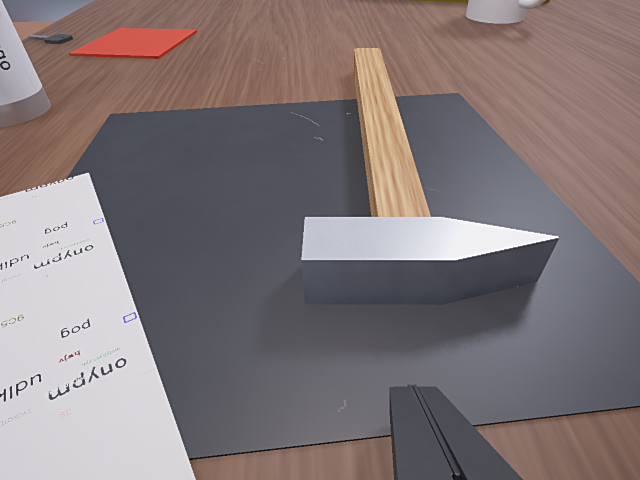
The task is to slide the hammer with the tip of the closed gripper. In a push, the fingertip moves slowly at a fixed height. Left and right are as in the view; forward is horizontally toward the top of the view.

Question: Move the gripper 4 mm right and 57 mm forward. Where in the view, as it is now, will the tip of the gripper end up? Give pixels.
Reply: [397, 266]

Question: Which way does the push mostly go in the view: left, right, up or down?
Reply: up

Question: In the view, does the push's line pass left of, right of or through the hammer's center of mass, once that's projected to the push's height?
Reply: Through it

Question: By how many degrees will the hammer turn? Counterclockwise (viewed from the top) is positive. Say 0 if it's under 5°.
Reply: 0
